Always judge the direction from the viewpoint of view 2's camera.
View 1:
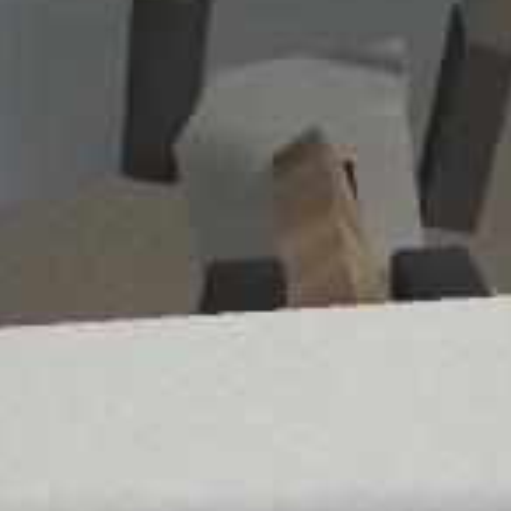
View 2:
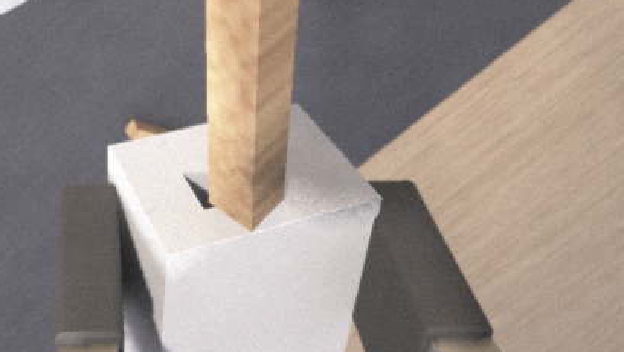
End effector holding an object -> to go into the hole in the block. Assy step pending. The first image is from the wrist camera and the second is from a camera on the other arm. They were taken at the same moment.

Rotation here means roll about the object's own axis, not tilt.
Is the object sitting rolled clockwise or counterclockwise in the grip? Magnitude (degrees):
counterclockwise, 31°
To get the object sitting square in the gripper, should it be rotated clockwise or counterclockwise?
clockwise
